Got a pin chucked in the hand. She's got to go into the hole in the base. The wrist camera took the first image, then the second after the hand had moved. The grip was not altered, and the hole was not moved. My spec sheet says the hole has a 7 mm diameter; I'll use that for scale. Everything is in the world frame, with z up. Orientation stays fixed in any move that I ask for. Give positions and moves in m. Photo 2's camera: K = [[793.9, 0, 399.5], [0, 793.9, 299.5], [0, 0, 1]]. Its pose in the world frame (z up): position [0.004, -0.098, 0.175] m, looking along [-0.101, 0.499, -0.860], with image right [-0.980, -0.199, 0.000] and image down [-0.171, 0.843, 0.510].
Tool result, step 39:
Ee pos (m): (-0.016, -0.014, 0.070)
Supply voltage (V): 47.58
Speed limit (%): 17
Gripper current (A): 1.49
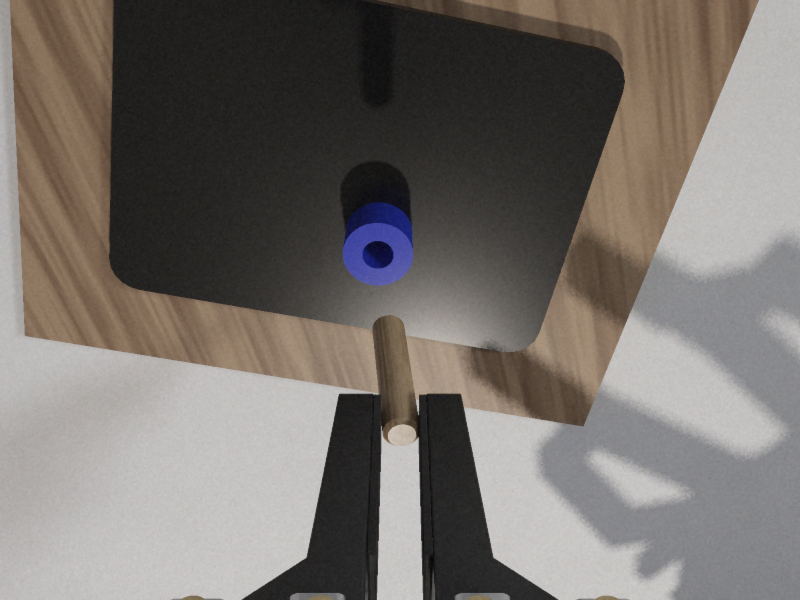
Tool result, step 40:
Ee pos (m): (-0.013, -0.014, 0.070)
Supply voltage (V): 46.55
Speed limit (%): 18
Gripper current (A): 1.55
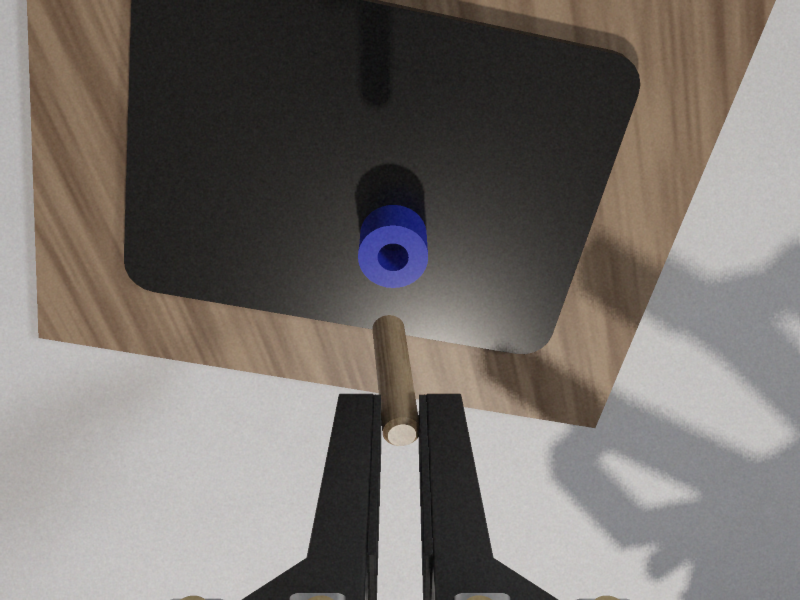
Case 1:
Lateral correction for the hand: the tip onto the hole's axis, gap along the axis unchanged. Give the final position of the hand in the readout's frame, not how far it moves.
(-0.013, -0.016, 0.070)
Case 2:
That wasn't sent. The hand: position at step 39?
(-0.016, -0.014, 0.070)
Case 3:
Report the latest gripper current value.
1.55 A
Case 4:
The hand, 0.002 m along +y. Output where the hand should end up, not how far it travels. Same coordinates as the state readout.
(-0.013, -0.012, 0.070)
